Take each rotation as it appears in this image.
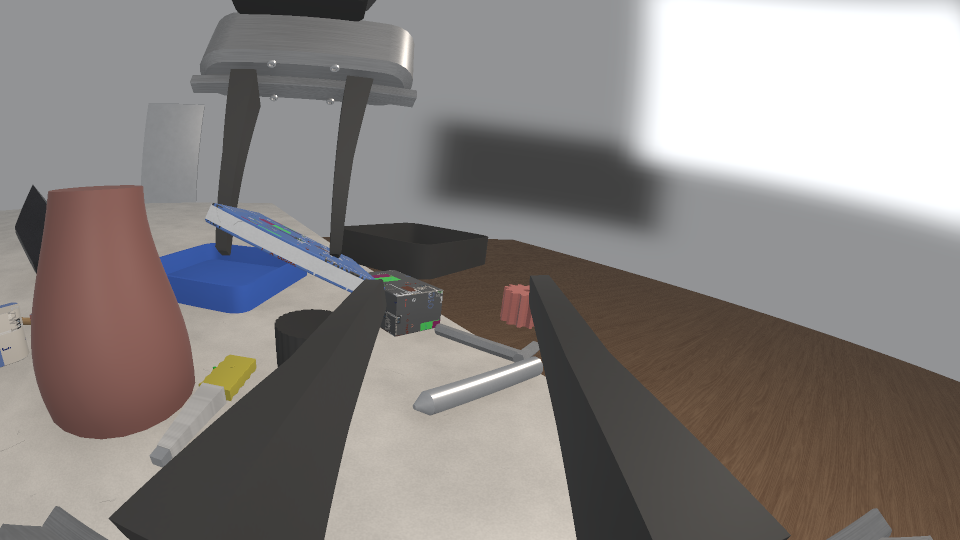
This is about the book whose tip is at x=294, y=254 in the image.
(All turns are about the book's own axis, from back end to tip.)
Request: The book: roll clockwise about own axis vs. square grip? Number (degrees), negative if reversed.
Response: +24
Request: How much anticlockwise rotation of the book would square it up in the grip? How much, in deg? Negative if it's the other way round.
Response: +24
